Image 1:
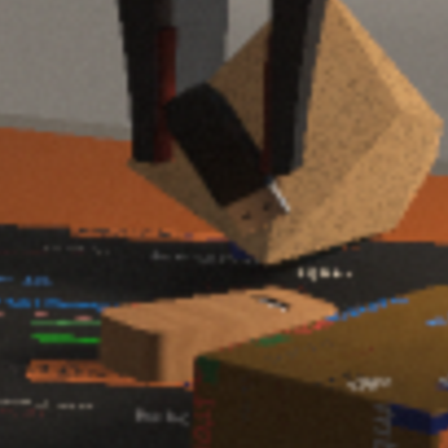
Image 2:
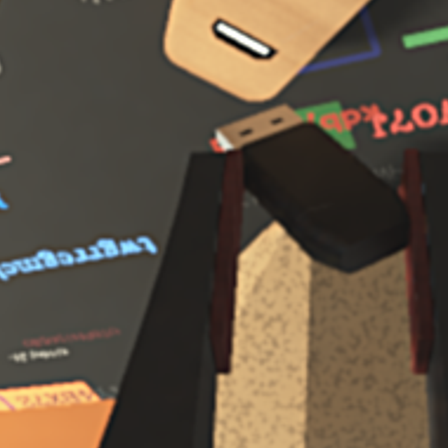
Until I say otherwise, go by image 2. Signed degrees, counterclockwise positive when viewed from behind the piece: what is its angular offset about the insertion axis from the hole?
+37
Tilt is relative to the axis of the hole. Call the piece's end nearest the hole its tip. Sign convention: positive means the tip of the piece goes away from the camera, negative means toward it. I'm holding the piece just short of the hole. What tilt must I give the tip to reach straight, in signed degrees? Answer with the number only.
-18
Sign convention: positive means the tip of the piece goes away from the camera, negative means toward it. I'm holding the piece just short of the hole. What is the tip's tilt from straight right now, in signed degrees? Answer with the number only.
18
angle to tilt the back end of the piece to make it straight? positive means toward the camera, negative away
-18°
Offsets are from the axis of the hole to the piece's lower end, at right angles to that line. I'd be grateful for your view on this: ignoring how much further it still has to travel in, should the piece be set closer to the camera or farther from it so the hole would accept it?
closer
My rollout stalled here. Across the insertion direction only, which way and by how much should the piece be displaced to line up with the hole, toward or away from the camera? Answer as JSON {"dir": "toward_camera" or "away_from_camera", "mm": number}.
{"dir": "toward_camera", "mm": 2.4}
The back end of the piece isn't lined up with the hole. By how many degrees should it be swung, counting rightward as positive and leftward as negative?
-29°
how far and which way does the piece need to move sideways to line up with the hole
3.2 mm left
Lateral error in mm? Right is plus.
3.2 mm
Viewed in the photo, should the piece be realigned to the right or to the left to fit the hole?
Left
